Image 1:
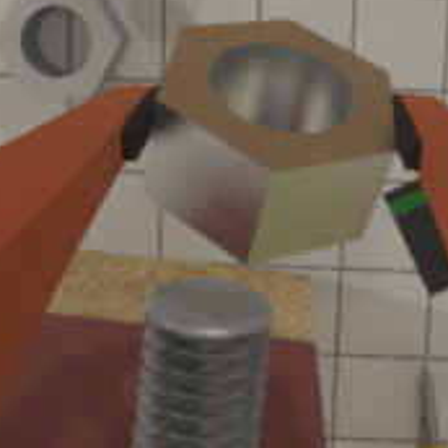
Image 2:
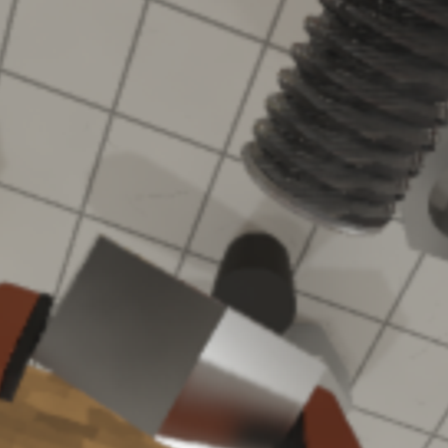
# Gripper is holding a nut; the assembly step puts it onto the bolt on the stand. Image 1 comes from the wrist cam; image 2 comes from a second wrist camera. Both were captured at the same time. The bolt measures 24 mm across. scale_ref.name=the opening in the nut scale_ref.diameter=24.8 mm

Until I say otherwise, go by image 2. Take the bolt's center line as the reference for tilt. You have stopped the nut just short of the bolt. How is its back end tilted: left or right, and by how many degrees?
Left, 2°
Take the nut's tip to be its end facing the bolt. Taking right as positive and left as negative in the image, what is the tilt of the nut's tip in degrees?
2°
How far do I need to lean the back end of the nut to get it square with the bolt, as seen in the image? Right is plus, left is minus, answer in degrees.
2°
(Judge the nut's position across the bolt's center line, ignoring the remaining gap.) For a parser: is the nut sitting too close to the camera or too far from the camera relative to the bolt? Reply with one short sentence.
It is too far from the camera.
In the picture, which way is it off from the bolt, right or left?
left
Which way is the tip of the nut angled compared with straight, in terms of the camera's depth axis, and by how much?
Away from the camera, 28°
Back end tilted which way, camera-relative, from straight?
Toward the camera.
